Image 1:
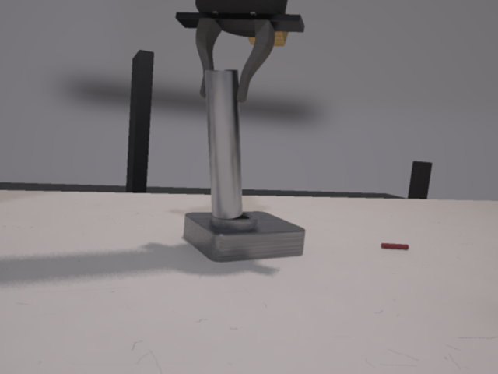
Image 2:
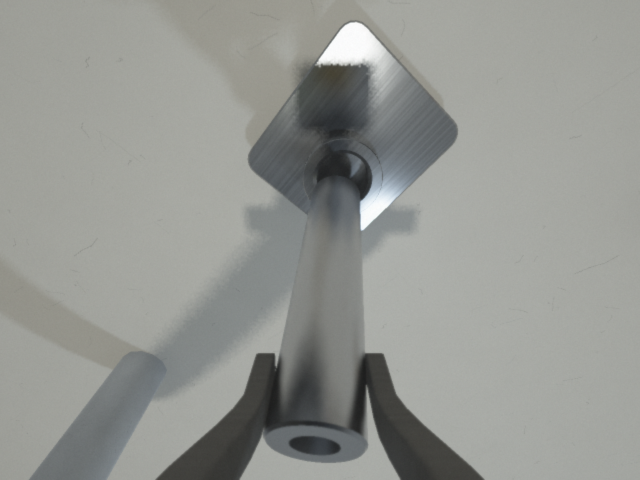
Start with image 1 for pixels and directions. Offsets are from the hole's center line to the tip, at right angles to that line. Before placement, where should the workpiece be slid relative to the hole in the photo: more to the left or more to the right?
It should be slid more to the right.
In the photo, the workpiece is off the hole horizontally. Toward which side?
The left side
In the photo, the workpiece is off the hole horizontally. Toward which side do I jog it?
The right side
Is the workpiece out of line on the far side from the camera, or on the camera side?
On the camera side, 7.3 mm.
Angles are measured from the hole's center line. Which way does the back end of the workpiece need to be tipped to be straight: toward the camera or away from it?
The back end needs to be tipped away from the camera.
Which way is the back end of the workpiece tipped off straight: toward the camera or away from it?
The back end is tipped toward the camera.
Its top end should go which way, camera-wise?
Away from the camera.
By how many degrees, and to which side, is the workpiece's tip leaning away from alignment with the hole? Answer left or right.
7 degrees, right
